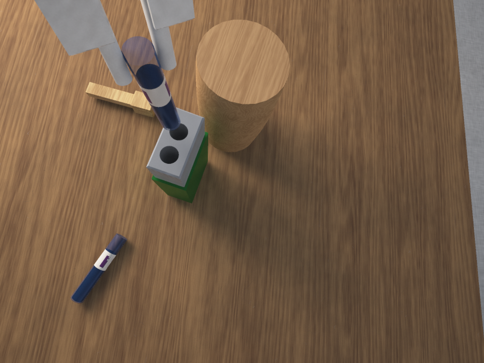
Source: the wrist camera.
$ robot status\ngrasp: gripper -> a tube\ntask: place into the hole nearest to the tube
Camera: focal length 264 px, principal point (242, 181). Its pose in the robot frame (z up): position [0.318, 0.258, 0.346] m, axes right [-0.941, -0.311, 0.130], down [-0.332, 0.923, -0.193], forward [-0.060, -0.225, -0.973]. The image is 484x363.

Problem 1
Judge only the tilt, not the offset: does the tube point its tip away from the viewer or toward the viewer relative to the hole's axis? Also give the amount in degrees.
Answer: Away, 1°
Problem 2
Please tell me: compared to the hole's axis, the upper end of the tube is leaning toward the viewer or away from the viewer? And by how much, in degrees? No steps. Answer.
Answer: Toward, 1°
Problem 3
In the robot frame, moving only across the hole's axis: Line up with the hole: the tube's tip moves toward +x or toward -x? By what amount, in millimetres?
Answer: -x, 4.5 mm
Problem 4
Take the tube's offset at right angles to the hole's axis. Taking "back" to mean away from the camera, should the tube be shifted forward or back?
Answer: forward
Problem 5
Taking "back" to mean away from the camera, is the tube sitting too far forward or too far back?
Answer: too far back
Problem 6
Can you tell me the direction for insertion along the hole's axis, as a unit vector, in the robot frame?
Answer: [0.00, 0.00, -1.00]
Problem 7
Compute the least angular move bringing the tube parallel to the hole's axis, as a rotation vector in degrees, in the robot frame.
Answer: [3, -2, 0]
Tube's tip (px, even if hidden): (170, 122)
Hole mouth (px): (178, 131)
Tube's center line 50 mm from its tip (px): (155, 88)
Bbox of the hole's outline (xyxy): [169, 123, 188, 140]
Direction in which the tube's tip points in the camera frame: [-0.09, 0.16, 0.98]
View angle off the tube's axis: 24°
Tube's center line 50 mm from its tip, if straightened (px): (159, 85)
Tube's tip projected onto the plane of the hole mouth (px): (173, 129)
